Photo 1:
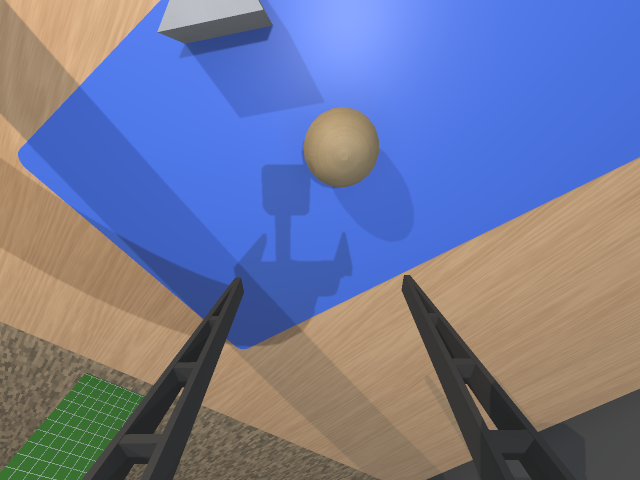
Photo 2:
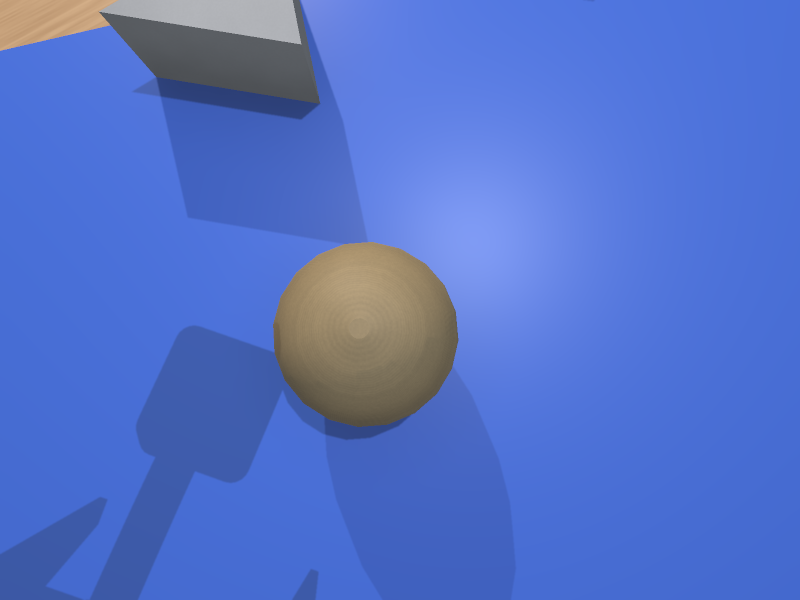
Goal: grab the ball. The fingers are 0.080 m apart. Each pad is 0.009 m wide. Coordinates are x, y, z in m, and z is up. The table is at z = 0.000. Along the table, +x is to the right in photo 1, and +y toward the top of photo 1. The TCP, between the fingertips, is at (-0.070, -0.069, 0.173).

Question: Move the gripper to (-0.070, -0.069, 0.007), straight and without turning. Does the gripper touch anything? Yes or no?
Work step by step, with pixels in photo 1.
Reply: Path of the gripper's tip: (322, 283) to (320, 186)
Height above the table: 0.173 m to 0.007 m
Nothing is in the way.
Answer: No

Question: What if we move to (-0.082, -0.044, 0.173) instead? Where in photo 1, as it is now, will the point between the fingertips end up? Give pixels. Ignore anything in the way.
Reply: (296, 240)

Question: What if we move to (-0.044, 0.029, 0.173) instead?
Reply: (404, 40)

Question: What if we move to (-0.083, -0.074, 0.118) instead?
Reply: (302, 240)

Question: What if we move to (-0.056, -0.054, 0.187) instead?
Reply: (357, 275)
